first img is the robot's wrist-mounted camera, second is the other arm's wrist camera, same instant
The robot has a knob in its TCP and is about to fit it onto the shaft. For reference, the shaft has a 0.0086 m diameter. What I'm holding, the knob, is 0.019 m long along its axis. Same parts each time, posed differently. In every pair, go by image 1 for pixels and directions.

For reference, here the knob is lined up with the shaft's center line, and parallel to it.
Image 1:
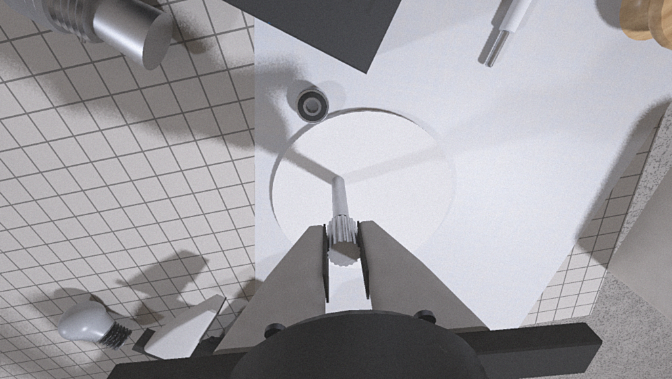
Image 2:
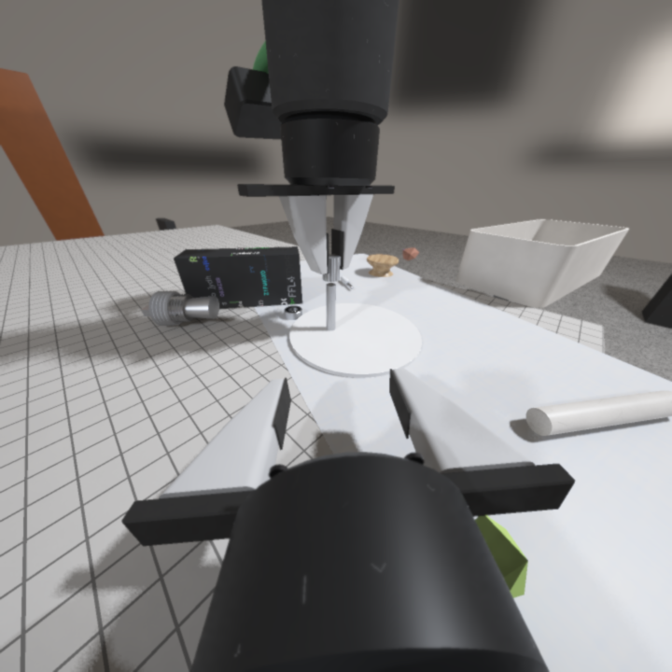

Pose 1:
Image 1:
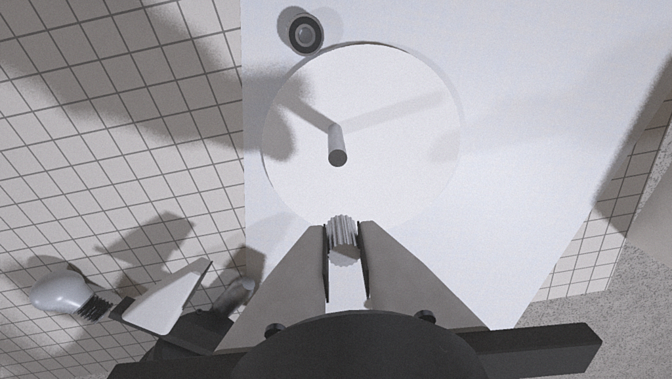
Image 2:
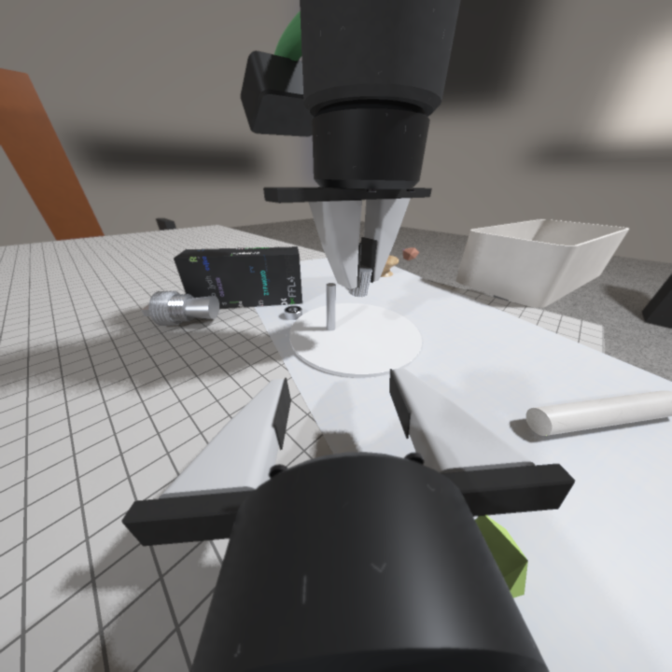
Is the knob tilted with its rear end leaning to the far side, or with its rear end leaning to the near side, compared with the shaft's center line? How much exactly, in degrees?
Far side, 5°
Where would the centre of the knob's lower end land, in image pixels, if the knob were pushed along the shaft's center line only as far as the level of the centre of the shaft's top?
[340, 221]
